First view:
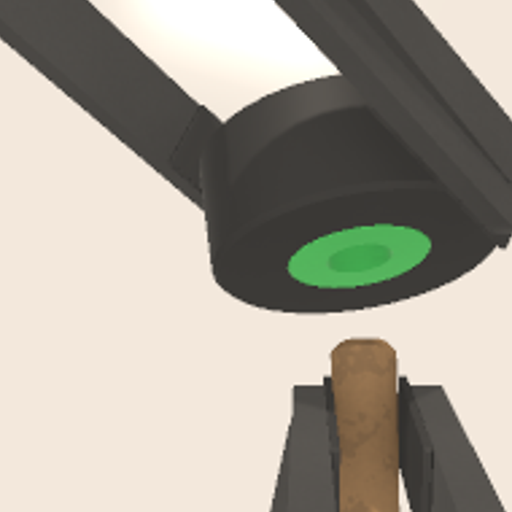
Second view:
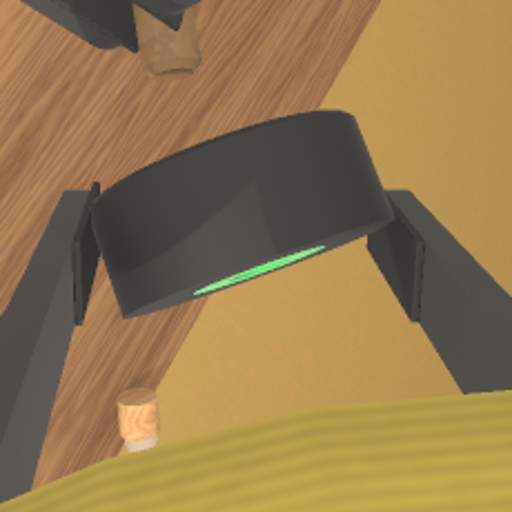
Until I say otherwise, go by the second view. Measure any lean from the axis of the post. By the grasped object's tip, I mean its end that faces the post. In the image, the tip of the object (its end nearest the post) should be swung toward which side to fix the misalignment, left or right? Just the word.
right
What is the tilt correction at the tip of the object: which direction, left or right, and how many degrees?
Right, 10°
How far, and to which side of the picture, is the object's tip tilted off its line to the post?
10° to the left
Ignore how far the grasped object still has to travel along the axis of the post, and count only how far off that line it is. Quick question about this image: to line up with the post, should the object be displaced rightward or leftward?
It should be displaced leftward.
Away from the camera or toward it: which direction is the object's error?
Away from the camera.
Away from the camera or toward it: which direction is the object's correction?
Toward the camera.
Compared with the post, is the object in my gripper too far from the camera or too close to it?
It's too far from the camera.
